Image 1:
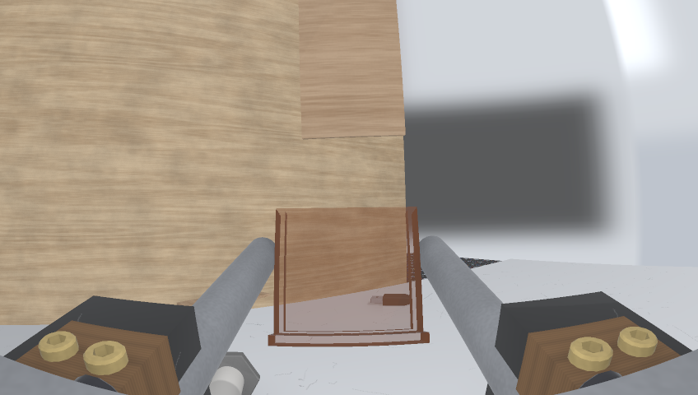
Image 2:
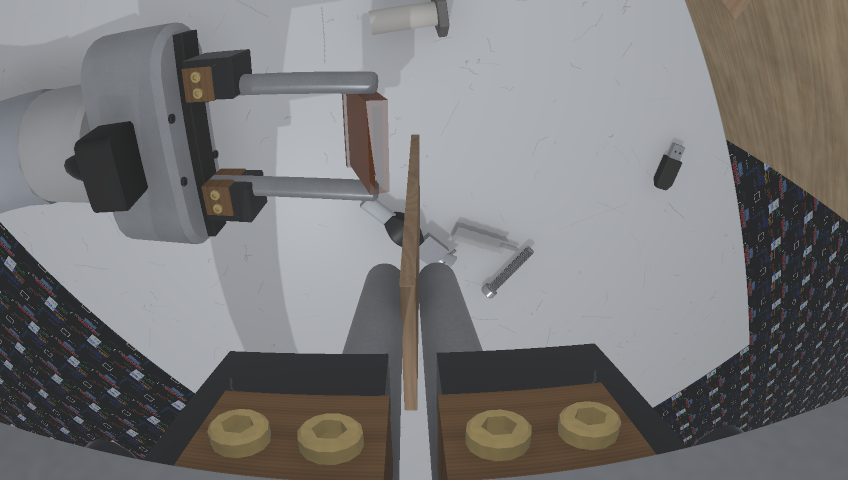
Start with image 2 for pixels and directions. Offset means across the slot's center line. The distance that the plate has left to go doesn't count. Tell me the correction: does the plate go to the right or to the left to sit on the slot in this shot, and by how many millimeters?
To the left, 6.0 millimeters
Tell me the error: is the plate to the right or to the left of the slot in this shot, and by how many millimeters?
To the right, 6.0 millimeters
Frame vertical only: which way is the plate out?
Toward the bottom
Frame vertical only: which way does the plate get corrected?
Toward the top
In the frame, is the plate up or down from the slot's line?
It's down from the line in the frame.
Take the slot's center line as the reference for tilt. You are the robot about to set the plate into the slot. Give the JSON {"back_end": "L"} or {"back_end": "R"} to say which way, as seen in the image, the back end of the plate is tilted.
{"back_end": "L"}
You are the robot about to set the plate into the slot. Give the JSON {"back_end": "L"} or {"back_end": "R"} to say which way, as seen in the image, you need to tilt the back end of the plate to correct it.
{"back_end": "R"}
